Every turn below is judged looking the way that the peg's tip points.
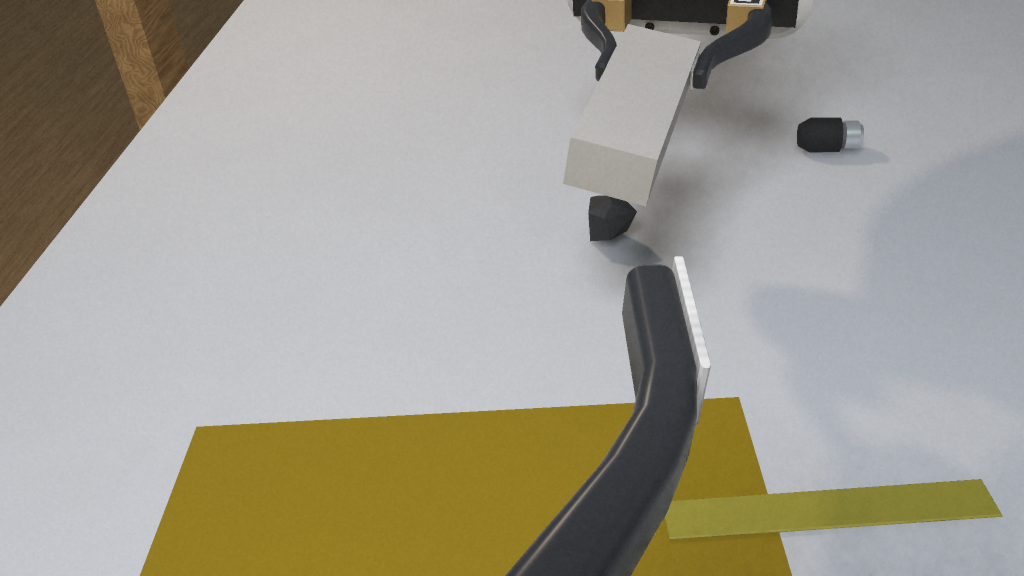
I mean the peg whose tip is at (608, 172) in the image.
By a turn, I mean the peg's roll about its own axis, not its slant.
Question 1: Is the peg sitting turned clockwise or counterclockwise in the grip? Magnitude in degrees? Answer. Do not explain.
Counterclockwise, 11 degrees
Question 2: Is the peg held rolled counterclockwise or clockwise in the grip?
Counterclockwise
